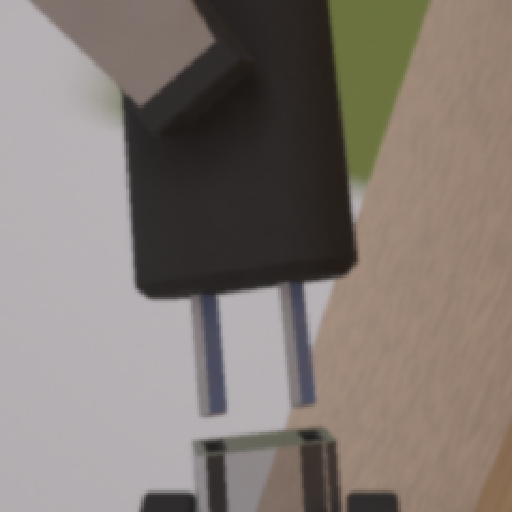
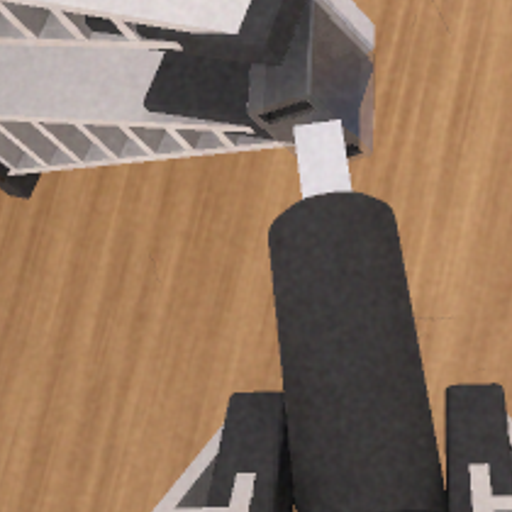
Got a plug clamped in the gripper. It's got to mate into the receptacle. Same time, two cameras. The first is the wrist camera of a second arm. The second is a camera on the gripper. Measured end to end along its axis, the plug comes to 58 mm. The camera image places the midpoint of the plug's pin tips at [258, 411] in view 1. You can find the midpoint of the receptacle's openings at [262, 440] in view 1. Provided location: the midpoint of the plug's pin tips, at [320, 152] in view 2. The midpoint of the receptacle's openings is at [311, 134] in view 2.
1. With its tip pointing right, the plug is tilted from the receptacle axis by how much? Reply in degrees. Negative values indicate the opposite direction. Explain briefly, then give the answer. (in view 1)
Tip at [258, 411]
50 mm back along its center line: [225, 49]
If it were straight, that would be at [234, 35]
The difference has a component of 10.8 px left
At about 7.21 px/mm, that's 10.8 / 7.21 = 1.5 mm
Its tail end leans asin(1.5 / 50) = 2° that way, so its tip points right
Answer: 2
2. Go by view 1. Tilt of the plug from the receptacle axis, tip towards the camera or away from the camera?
Towards
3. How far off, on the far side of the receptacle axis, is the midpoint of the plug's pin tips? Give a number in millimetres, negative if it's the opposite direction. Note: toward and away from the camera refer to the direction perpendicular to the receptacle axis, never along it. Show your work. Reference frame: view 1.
View 1: tip at [258, 411], receptacle at [262, 440]
View 2: tip at [320, 152], receptacle at [311, 134]
Let g be the gap along the axis, d the offset away from view 1's camera, and s the offset to the right in view 1
s ≈ -0.3 mm
In view 1 it looks 3.7 mm out along the axis: 0.98 g + 0.2 d = 3.7
In view 2 it looks 1.2 mm across the axis (right is positive): 0.91 d + 0.43 s = 1.2
Solving: g = 3.5 mm, d = 1.5 mm
Answer: 1.5
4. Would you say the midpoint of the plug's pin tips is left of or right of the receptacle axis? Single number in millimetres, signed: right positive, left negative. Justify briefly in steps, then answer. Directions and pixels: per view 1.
Tip at [258, 411], receptacle at [262, 440]
Gap along the axis ≈ 3.4 mm
Pushed straight in, it lands at [260, 438]
Its miss has a component of 2.6 px left
Scale that way ≈ 7.63 px/mm
Offset = 2.6 / 7.63 = 0.3 mm
Answer: -0.3
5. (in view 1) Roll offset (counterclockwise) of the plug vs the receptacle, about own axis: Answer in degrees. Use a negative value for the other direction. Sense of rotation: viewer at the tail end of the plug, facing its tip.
-27
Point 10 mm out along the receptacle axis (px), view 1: [257, 362]
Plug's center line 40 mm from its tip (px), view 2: [359, 428]
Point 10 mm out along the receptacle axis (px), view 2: [309, 198]
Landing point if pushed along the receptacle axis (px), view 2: [321, 131]
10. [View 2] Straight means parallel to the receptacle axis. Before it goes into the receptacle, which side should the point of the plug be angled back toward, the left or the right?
It should be angled back toward the right.
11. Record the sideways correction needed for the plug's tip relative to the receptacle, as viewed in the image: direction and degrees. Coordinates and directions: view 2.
Right, 8°
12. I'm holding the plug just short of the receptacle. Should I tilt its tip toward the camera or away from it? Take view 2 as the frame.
Toward the camera.
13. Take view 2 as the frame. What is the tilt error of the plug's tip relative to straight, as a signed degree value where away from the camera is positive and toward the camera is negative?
+6°
